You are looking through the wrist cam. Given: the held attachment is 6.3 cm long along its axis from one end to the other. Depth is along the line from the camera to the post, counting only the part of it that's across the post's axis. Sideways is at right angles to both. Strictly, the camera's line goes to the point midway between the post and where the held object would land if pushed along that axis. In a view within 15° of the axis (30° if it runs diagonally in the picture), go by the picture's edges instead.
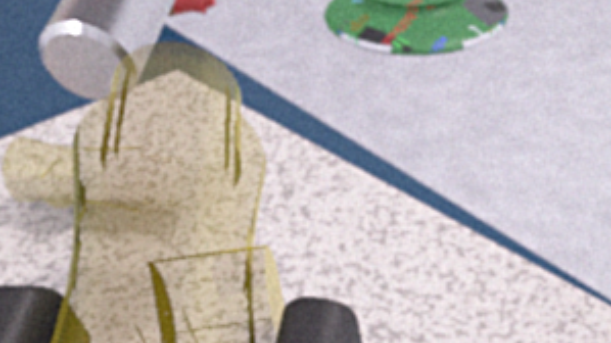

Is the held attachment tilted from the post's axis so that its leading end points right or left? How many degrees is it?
left, 9°
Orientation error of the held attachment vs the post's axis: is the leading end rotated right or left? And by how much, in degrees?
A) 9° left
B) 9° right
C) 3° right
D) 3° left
A
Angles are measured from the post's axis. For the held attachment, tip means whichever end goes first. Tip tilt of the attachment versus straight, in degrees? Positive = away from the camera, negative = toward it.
+11°
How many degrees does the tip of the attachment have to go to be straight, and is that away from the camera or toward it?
11°, toward the camera
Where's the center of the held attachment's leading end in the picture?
[177, 96]
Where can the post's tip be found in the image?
[86, 67]
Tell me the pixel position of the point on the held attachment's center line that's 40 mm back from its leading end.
[161, 298]
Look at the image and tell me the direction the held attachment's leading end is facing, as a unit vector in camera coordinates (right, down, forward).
[-0.16, -0.75, 0.64]
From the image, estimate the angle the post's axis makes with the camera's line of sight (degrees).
45°
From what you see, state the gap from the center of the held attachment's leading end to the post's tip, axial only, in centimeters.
0.2 cm
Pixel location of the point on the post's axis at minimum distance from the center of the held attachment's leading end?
[81, 77]
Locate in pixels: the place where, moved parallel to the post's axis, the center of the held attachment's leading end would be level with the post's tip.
[181, 86]
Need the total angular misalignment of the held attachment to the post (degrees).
14°
